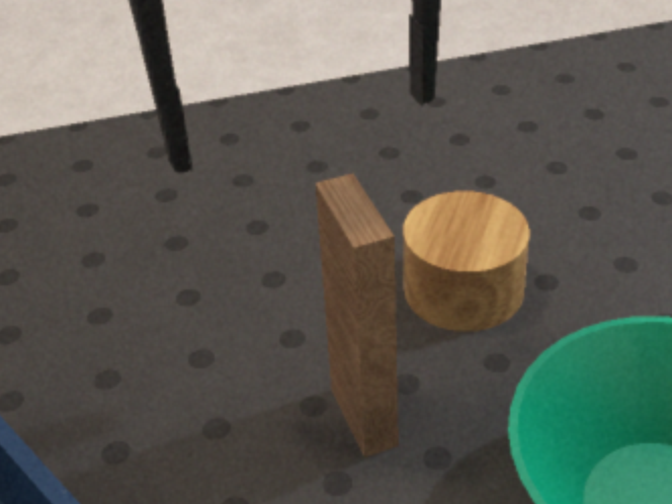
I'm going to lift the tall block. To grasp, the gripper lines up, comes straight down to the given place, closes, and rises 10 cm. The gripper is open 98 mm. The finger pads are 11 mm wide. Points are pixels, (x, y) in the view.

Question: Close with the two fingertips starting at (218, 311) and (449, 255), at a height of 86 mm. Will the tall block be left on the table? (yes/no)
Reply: no
